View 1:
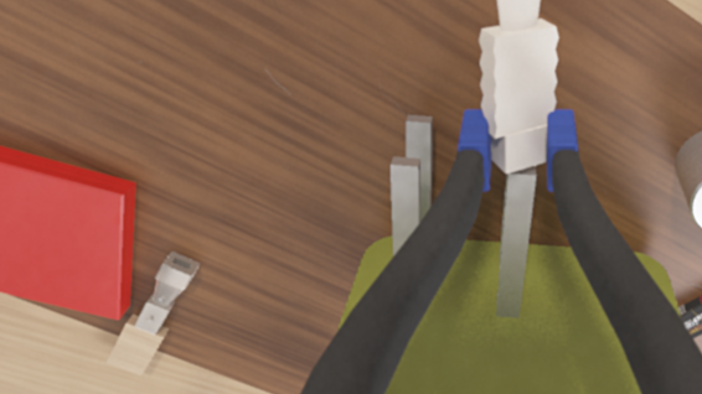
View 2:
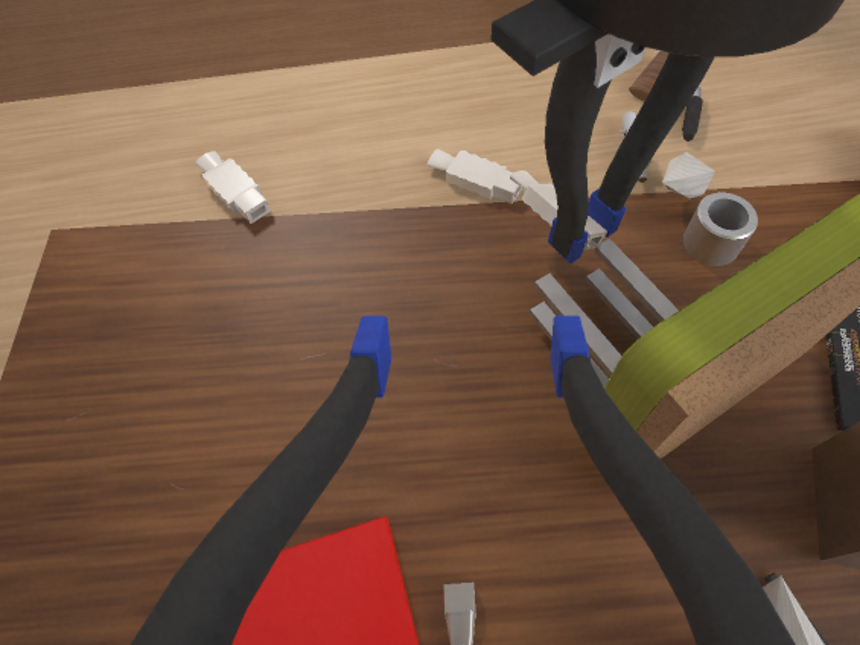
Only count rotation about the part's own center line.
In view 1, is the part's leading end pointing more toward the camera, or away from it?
away

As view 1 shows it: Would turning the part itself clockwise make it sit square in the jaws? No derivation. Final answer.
yes

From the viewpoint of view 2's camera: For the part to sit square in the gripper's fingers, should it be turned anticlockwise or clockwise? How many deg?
30° anticlockwise

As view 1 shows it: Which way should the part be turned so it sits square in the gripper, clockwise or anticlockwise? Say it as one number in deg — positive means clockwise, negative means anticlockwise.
30

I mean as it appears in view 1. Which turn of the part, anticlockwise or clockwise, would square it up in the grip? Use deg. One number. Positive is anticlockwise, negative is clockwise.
-30
